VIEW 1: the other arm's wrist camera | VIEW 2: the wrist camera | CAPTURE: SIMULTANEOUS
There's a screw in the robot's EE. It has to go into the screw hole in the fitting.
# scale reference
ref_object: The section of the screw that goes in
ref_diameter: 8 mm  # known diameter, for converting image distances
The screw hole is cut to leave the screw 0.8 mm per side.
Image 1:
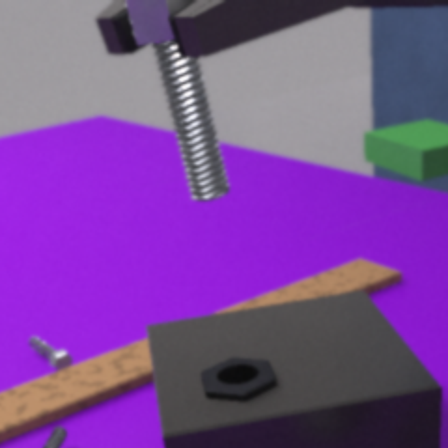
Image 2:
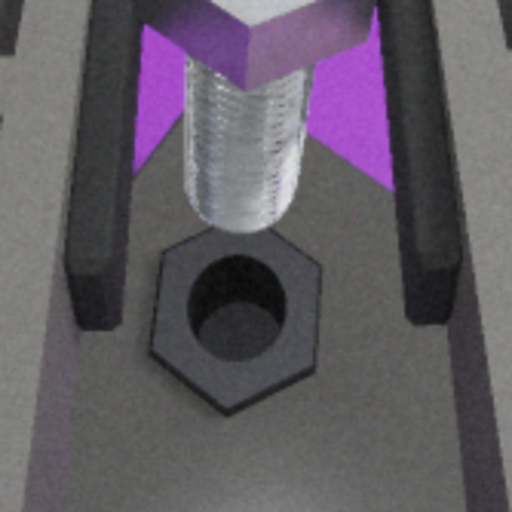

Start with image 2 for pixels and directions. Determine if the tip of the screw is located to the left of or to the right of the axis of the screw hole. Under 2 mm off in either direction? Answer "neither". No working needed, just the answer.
neither

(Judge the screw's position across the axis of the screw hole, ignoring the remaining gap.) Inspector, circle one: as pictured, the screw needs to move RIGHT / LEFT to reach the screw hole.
Left

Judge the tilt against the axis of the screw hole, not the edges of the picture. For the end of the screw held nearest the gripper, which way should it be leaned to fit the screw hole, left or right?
left

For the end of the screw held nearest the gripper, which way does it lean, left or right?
right

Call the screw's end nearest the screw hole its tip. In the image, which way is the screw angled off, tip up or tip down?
Tip down

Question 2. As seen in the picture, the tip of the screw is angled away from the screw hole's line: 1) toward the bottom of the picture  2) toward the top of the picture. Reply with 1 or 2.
1
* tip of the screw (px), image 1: [211, 194]
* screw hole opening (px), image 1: [237, 374]
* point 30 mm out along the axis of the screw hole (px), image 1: [220, 242]
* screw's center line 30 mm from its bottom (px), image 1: [168, 23]
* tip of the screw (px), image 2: [240, 182]
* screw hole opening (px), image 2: [236, 307]
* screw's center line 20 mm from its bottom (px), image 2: [251, 45]
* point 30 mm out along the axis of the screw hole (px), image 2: [229, 217]
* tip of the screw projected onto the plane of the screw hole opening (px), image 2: [247, 308]
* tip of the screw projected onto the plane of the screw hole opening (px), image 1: [235, 372]

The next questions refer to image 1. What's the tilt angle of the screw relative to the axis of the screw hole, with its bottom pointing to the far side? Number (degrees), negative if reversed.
1.7
